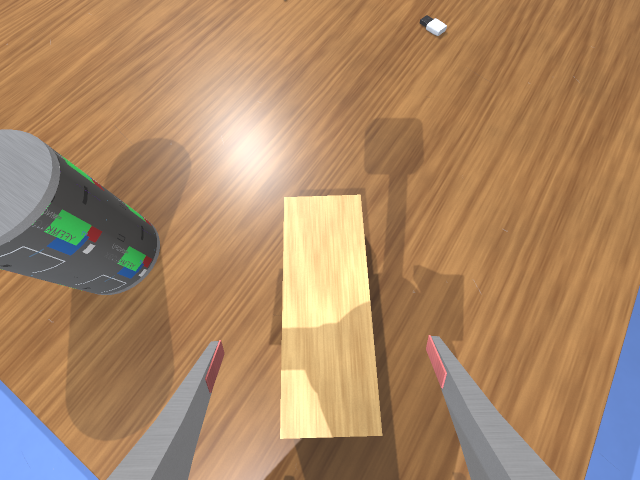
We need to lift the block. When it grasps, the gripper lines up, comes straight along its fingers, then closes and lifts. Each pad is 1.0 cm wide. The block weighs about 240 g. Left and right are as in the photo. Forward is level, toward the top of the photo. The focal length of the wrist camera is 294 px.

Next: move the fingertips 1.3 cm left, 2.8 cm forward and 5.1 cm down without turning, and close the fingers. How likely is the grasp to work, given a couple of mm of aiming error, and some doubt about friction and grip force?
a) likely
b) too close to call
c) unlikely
a

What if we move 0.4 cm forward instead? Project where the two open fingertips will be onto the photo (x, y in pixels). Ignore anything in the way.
(223, 339) and (425, 334)

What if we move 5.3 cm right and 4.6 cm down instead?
(328, 348) and (487, 344)

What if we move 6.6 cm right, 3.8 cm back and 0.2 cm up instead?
(359, 438) and (589, 433)

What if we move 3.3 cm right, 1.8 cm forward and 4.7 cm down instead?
(297, 319) and (450, 316)

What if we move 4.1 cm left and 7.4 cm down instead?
(199, 348) and (338, 345)

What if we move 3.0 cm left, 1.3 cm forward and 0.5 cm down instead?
(173, 320) and (364, 316)
